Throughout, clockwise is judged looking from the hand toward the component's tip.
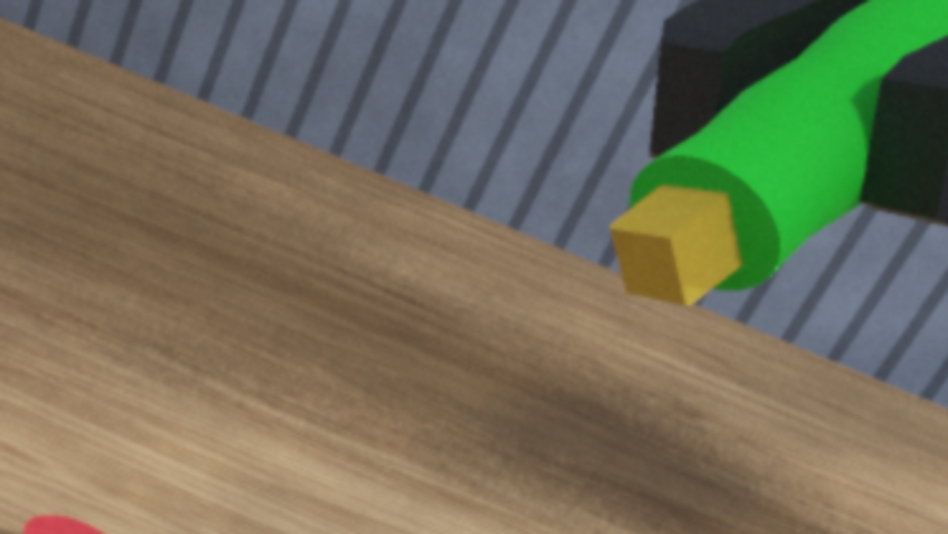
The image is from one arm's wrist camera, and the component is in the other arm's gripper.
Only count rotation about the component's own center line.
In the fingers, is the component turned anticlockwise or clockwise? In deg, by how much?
clockwise, 7 deg
